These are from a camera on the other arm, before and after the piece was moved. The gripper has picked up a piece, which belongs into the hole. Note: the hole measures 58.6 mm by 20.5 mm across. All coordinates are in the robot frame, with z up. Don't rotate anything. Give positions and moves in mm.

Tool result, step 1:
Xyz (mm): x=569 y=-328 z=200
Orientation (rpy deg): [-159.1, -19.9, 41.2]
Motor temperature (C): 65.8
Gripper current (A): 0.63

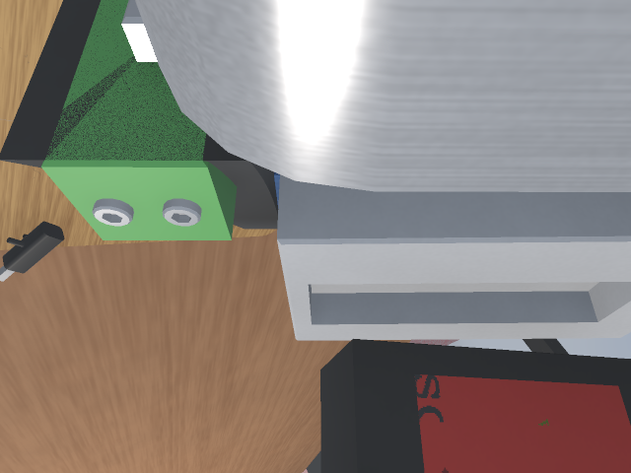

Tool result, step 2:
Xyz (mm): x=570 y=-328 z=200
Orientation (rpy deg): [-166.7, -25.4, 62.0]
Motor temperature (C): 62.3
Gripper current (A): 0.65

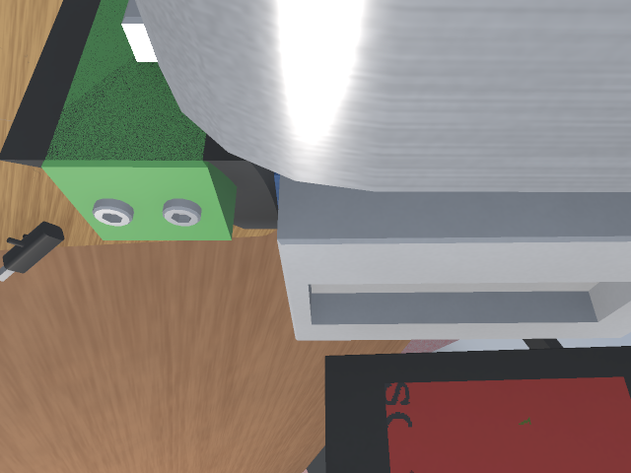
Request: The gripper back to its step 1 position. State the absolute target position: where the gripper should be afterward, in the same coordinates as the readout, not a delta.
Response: x=569 y=-328 z=200
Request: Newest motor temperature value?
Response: 62.3 C
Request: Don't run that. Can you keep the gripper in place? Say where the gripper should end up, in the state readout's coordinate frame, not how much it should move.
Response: x=570 y=-328 z=200
